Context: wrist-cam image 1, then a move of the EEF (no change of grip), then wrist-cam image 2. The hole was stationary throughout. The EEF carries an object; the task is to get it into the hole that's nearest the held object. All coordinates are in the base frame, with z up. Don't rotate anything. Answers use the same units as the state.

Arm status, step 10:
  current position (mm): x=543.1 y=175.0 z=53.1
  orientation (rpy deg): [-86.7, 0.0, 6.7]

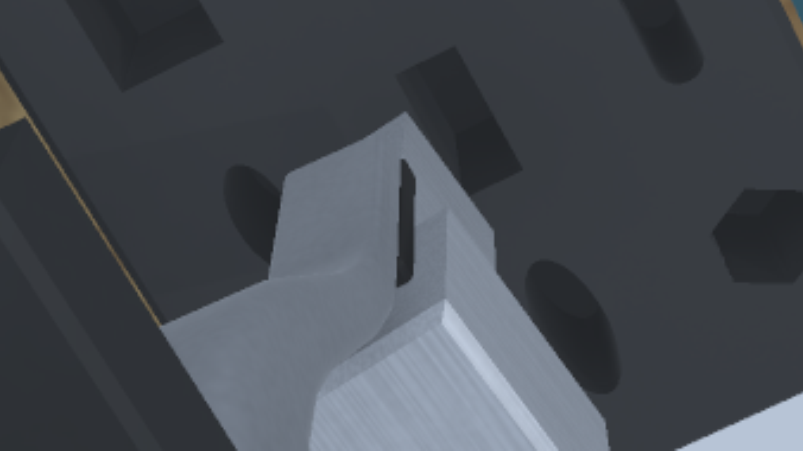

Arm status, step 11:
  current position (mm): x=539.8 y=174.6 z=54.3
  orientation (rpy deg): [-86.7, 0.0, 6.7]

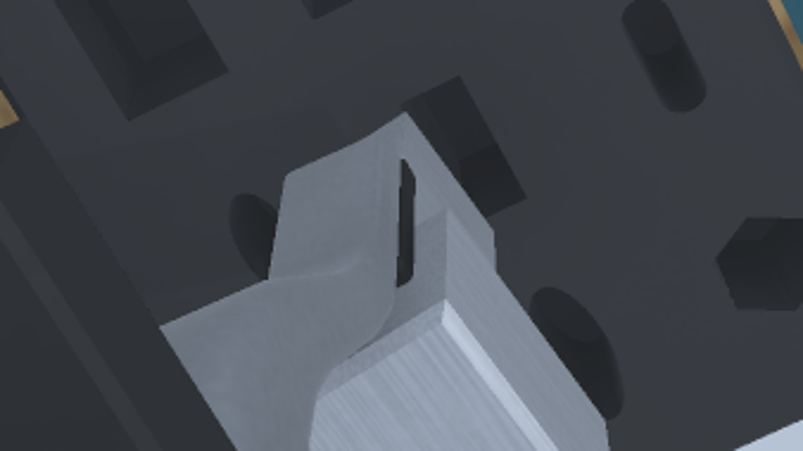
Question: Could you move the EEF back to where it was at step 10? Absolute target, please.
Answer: x=543.1 y=175.0 z=53.1
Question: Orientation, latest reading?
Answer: [-86.7, 0.0, 6.7]
